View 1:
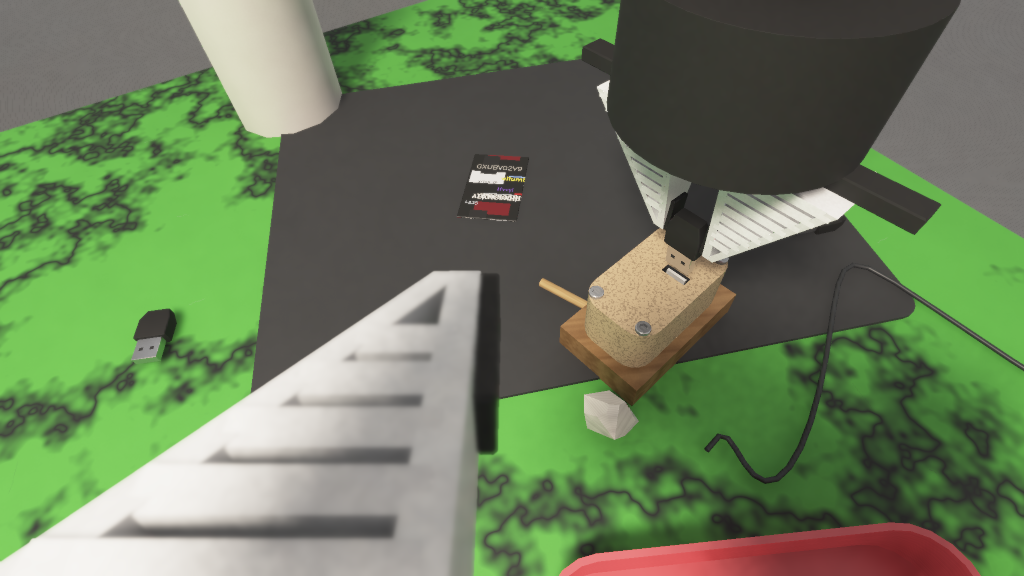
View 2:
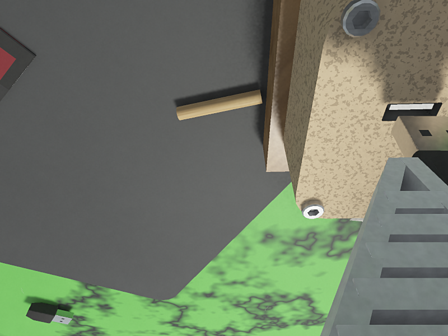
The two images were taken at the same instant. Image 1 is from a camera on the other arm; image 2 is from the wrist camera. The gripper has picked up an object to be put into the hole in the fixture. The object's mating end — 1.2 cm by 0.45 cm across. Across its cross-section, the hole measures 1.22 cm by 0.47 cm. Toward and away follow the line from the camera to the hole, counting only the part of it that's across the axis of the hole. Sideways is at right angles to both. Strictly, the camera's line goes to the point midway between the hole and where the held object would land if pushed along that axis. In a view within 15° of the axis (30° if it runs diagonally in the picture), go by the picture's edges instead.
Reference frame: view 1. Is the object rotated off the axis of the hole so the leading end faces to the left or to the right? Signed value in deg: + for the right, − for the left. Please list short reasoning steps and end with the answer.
Leading end at [679, 265]
20 mm back along its center line: [687, 234]
If it were straight, that would be at [689, 233]
The difference has a component of 1.8 px to the left
At about 2.57 px/mm, that's 1.8 / 2.57 = 0.7 mm
Its back end leans asin(0.7 / 20) = 2° that way, so its leading end points to the right
=> 2
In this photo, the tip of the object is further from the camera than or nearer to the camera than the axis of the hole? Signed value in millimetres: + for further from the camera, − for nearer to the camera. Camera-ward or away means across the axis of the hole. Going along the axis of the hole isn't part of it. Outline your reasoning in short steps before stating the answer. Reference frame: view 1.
View 1: leading end at [679, 265], hole at [675, 274]
View 2: leading end at [422, 124], hole at [411, 112]
Let g be the gap along the axis, d the offset away from view 1's camera, and s the offset to the right in view 1
s ≈ 0.0 mm
In view 1 it looks 4.3 mm out along the axis: 0.65 g + 0.76 d = 4.3
In view 2 it looks 3.3 mm out along the axis: 0.69 g - 0.68 d + 0.25 s = 3.3
Solving: g = 5.6 mm, d = 0.9 mm
=> 0.9
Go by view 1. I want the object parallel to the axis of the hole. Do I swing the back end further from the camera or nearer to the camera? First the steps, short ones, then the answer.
Leading end at [679, 265]
20 mm back along its center line: [687, 234]
If it were straight, that would be at [689, 233]
The difference has a component of 1.2 px nearer to the camera
At about 1.77 px/mm, that's 1.2 / 1.77 = 0.7 mm
Its back end leans asin(0.7 / 20) = 2° that way, so its leading end points further from the camera
=> Further
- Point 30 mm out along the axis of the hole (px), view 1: [691, 227]
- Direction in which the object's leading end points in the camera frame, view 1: [0.09, 0.59, 0.80]
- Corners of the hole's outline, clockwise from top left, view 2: [387, 103], [443, 102], [434, 120], [381, 121]
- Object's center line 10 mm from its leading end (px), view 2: [443, 156]
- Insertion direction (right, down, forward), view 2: [0.00, -0.68, 0.73]
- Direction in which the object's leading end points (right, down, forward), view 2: [0.02, -0.72, 0.70]
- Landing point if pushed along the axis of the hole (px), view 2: [411, 109]
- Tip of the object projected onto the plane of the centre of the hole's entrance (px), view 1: [676, 273]
